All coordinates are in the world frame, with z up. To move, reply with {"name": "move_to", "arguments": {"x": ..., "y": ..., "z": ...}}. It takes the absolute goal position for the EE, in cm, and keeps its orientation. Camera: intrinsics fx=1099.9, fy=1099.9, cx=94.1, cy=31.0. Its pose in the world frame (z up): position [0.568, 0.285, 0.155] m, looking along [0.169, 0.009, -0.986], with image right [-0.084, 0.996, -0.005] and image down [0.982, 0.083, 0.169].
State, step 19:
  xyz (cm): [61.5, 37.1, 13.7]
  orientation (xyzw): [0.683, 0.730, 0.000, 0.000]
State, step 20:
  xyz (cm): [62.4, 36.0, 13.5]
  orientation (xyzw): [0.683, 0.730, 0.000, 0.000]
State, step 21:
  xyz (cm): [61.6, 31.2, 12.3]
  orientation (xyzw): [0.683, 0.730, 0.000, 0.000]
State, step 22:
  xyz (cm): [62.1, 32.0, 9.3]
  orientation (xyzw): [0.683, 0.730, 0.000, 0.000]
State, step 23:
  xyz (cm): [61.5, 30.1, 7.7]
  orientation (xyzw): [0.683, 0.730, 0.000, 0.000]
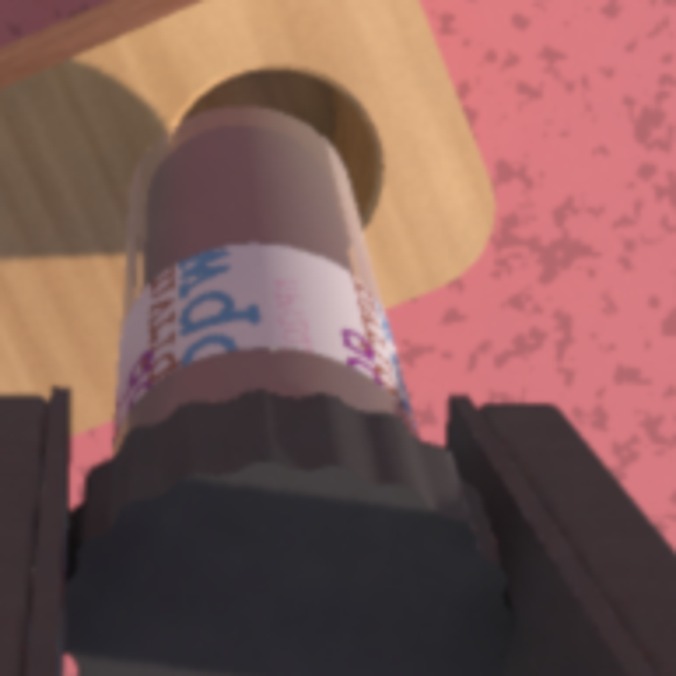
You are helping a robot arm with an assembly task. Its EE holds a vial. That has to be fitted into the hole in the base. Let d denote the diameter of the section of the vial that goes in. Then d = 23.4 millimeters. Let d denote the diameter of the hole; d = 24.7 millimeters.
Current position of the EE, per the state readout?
[61.5, 30.1, 7.7]

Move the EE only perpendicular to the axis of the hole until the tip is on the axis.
{"name": "move_to", "arguments": {"x": 61.5, "y": 30.6, "z": 7.7}}
